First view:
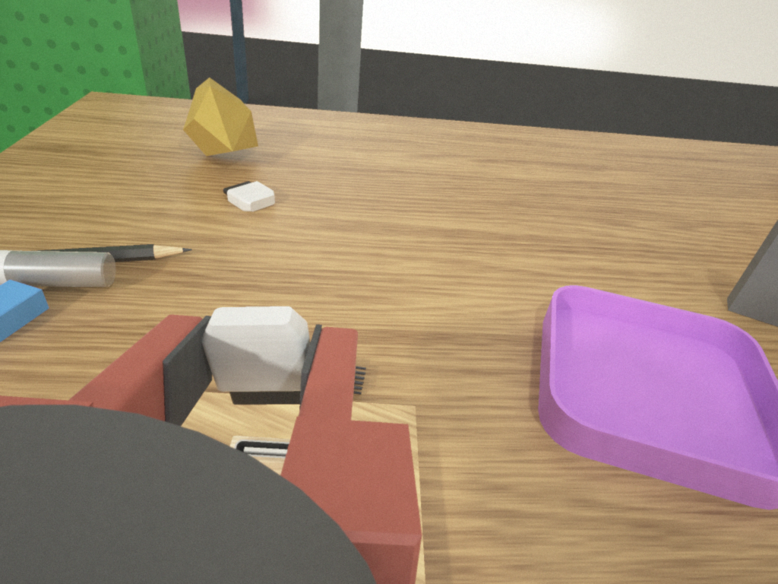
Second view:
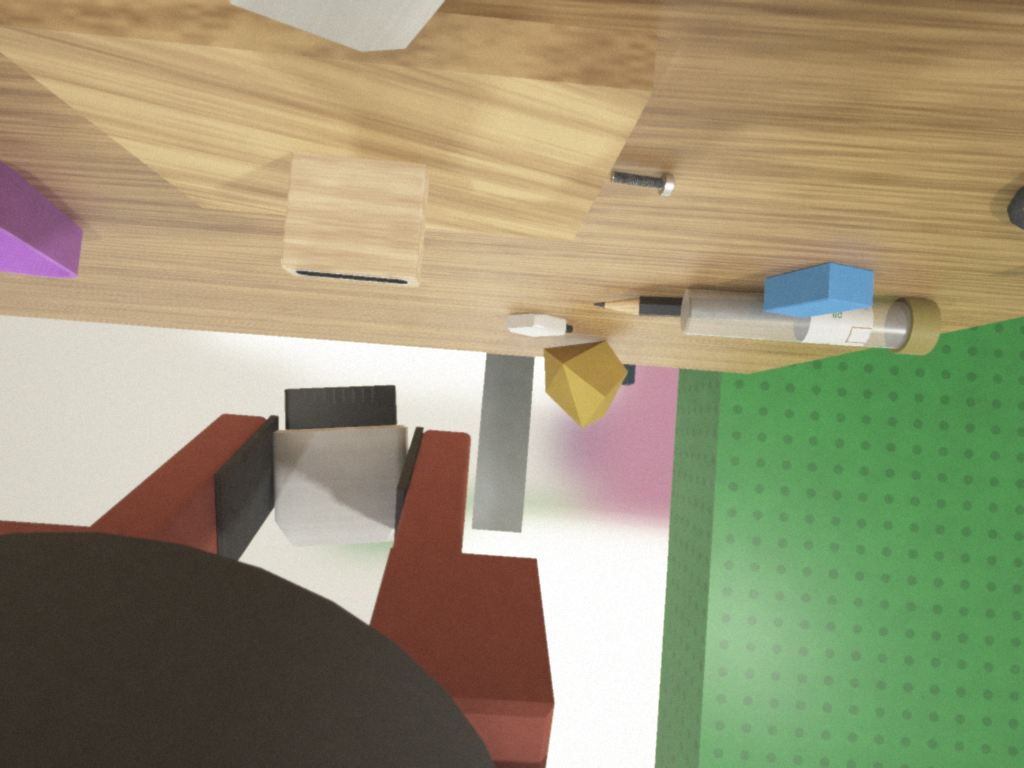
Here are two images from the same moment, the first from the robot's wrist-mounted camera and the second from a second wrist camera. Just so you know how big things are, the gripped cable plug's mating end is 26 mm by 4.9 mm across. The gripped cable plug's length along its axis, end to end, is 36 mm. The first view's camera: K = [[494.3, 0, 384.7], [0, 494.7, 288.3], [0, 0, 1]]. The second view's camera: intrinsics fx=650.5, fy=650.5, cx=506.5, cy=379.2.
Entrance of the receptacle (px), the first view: (273, 449)
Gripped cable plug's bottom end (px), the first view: (271, 399)
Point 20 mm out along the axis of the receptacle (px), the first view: (270, 413)
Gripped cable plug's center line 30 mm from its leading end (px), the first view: (255, 331)
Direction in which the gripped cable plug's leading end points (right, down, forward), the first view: [0.03, 0.81, 0.59]
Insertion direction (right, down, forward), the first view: [-0.10, 0.80, 0.60]
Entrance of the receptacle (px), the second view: (352, 277)
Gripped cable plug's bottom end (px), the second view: (340, 387)
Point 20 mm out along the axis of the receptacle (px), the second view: (344, 360)
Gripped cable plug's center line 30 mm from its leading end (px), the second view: (344, 514)
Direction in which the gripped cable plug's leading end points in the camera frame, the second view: [-0.04, -1.00, 0.05]
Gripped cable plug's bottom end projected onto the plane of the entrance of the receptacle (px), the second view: (351, 277)
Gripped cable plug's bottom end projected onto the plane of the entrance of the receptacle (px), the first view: (274, 447)
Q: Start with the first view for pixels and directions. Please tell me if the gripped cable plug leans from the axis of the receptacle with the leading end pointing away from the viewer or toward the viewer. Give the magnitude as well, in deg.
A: Toward, 2°
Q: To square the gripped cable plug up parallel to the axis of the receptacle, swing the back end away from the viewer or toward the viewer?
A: Toward
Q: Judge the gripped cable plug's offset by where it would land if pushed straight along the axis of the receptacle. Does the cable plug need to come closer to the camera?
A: Yes.
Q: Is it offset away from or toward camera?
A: Away
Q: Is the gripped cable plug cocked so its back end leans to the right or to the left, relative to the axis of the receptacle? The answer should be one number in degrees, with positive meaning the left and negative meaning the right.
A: 7
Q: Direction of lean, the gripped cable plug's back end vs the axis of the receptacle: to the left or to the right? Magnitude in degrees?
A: Left, 7°
